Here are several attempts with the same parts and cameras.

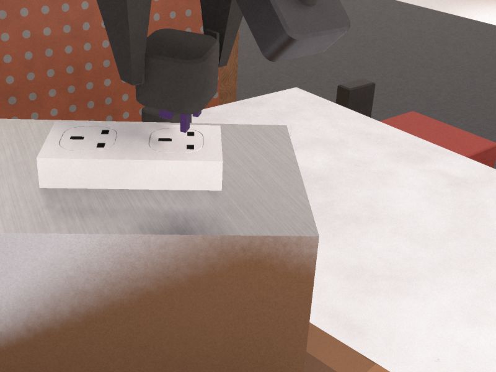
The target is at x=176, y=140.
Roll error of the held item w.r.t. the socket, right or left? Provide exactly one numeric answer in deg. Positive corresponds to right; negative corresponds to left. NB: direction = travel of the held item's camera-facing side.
-20
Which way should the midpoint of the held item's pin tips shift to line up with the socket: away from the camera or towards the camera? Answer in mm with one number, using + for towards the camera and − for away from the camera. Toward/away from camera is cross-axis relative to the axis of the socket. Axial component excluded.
-9

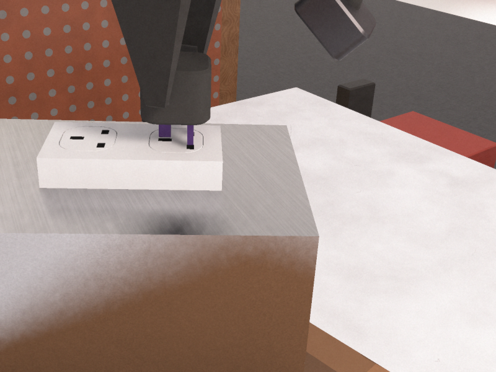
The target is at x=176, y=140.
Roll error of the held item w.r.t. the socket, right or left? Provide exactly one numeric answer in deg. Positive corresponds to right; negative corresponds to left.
0
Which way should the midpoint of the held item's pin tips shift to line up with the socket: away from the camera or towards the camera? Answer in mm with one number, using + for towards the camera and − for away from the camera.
0

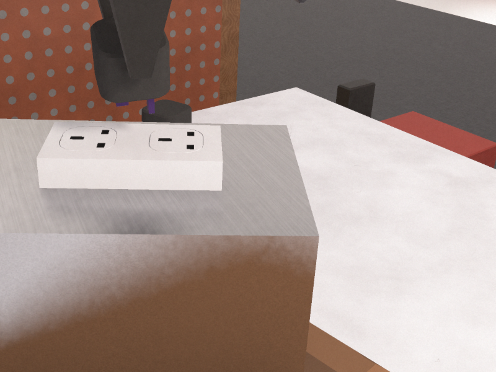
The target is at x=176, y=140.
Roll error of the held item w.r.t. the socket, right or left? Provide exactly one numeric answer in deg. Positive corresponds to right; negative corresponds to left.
15
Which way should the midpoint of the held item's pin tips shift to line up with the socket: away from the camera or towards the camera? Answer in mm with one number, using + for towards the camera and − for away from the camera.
11

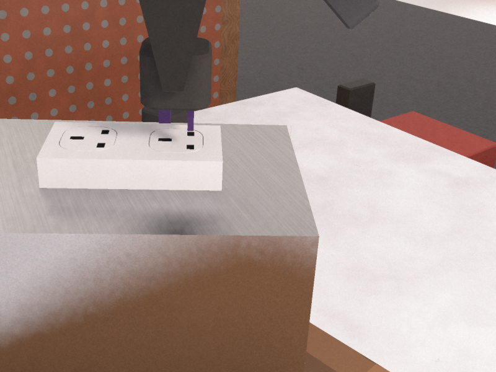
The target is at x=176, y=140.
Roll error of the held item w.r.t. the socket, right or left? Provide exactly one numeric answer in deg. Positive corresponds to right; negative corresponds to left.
0
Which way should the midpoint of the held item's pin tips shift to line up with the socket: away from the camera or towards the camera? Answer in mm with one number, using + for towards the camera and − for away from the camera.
0

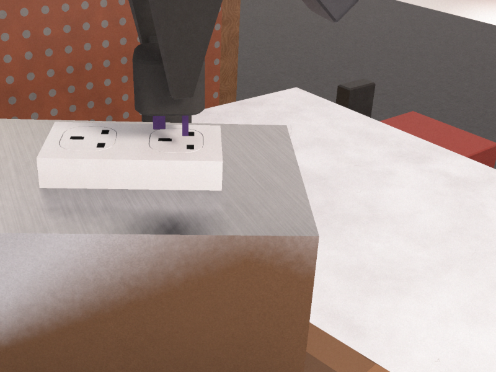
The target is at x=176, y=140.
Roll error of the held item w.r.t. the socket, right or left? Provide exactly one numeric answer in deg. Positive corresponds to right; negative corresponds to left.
2

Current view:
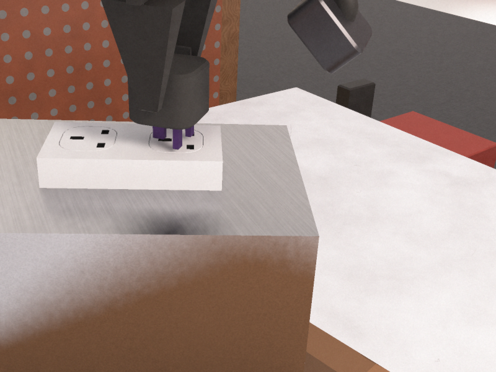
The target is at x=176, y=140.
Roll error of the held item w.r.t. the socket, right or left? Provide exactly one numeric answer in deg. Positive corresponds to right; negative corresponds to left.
-20
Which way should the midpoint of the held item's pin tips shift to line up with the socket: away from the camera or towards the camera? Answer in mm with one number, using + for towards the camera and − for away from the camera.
-5

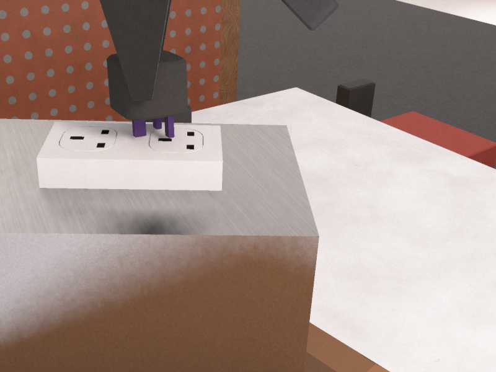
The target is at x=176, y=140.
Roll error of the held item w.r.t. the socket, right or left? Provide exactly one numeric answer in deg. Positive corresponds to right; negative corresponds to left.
25
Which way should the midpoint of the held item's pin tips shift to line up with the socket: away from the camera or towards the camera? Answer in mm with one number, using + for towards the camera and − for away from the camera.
6

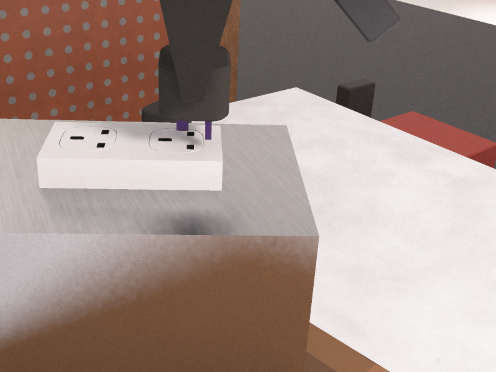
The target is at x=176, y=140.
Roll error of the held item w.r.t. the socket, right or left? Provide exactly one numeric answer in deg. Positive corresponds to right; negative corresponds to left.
0
